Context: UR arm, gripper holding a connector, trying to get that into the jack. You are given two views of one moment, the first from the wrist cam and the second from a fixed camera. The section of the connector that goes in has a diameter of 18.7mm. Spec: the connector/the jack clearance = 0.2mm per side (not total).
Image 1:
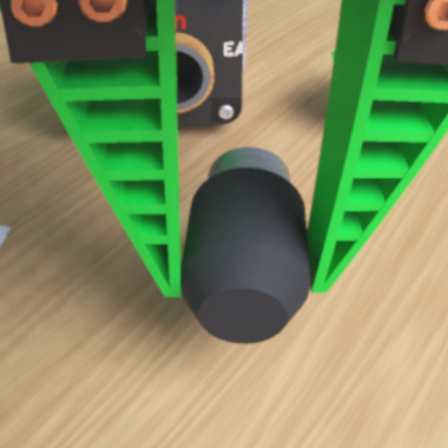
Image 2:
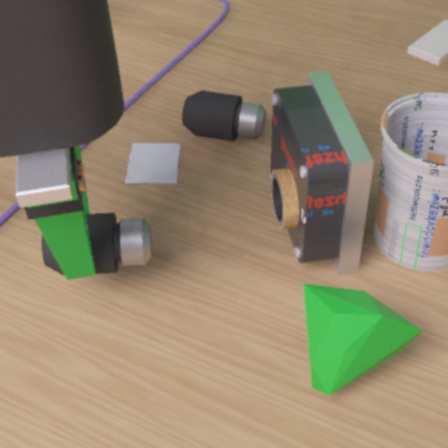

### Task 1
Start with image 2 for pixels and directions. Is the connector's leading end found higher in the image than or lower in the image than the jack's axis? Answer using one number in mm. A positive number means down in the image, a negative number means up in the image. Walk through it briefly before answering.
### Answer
Leading end at (150, 240), jack at (277, 199)
Gap along the axis ≈ 56.3 mm
Pushed straight in, it lands at (287, 222)
Its miss has a component of 24.1 px down in the image
Scale that way ≈ 2.38 px/mm
Offset = 24.1 / 2.38 = 10.1 mm
=> 10.1
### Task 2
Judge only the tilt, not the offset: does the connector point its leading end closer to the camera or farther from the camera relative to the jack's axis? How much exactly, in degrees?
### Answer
5° closer
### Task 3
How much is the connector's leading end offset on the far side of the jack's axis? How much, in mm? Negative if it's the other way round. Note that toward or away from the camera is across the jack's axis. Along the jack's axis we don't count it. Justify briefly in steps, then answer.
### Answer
Image 2: leading end at (150, 240), jack at (277, 199)
Image 1: leading end at (249, 173), jack at (172, 77)
Let g be the gap along the axis, d the offset away from image 2's camera, and s the offset downward in image 2
s ≈ 10.1 mm
In image 2 it looks 52.2 mm out along the axis: 0.98 g + 0.19 d = 52.2
In image 1 it looks 18.0 mm across the axis (right is positive): -0.67 d + 0.74 s = 18.0
Solving: g = 56.3 mm, d = -15.7 mm
=> -15.7
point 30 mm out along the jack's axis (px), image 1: (171, 128)
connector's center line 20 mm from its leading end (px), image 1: (246, 233)
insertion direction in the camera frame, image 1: [-0.02, -0.66, 0.75]
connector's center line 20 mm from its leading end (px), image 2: (100, 243)
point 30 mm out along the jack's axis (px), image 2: (208, 208)
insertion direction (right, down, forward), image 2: [0.98, -0.12, 0.15]
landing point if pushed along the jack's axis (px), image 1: (231, 65)
